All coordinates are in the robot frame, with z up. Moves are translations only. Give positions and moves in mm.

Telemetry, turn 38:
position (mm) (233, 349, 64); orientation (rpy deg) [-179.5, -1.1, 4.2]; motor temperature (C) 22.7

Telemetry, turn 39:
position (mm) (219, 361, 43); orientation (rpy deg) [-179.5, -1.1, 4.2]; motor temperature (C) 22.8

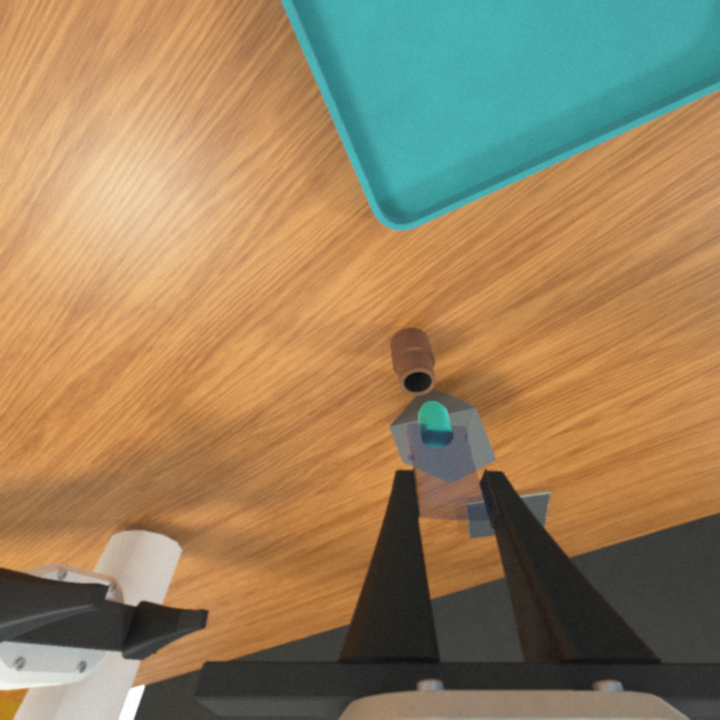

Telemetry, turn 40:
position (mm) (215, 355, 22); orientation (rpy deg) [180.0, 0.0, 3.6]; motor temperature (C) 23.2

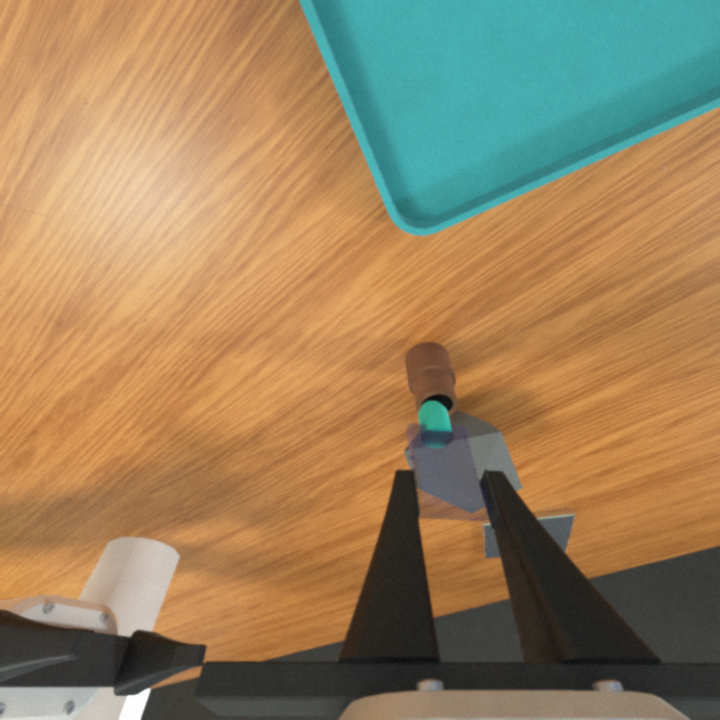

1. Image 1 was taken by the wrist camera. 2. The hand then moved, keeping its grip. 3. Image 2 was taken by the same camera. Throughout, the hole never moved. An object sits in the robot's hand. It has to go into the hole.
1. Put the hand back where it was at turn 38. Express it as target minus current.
(18, -6, 42)
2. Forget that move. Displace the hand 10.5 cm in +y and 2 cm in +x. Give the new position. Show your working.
Now at (215, 355, 22)
Move by (20, 105, 0)
x: 215 + 20 = 235
y: 355 + 105 = 460
z: 22 + 0 = 22
Answer: (235, 460, 22)
